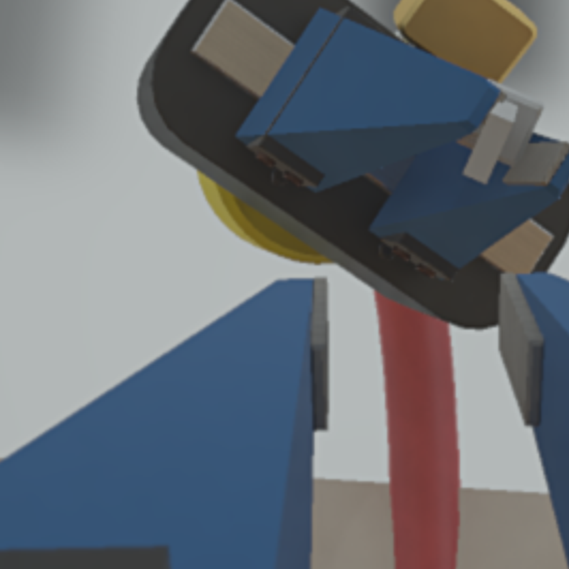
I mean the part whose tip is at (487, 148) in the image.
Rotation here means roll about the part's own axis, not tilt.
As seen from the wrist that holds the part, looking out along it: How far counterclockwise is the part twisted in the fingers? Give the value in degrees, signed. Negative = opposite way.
-14

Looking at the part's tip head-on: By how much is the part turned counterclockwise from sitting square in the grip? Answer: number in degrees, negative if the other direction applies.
14

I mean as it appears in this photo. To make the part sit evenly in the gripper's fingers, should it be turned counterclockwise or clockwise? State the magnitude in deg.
14° clockwise
